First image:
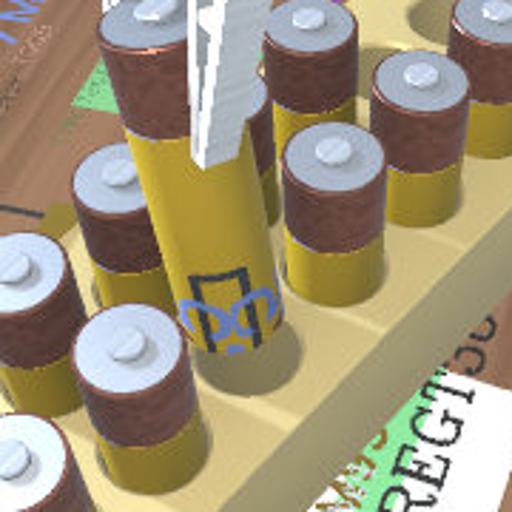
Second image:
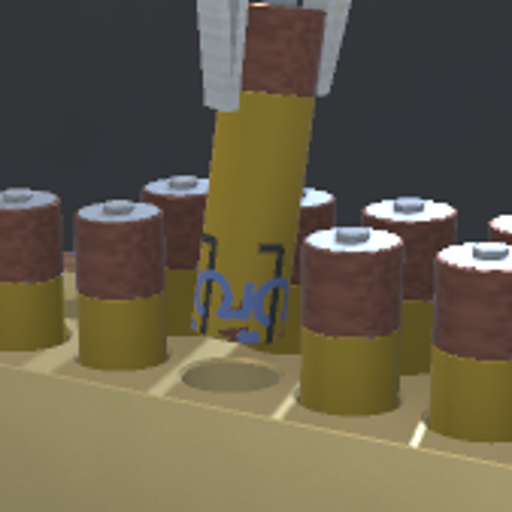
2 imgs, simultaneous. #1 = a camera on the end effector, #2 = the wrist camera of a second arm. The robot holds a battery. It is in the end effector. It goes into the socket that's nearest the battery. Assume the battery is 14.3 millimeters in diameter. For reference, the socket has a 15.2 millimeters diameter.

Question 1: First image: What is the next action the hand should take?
Tilt the battery's tail end 4.5 degrees right and 8.9 degrees towards the camera, pivoting on its tip. Move the battery 1.5 mm right and 1.5 mm towards the camera. Then guide it straight in.
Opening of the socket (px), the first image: [247, 349]
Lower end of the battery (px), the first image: [233, 318]
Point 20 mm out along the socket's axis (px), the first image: [238, 263]
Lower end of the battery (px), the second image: [236, 334]
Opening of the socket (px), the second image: [230, 374]
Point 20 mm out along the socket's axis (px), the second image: [229, 249]
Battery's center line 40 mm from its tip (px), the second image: [270, 74]
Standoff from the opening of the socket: 5.9 mm
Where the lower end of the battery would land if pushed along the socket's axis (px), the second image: [236, 370]
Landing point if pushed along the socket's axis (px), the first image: [236, 341]

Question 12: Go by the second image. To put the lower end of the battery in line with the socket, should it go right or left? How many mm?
Left, 1.0 mm

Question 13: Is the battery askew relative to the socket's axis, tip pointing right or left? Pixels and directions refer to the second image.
Left

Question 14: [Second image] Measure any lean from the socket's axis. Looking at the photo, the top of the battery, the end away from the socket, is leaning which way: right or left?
right
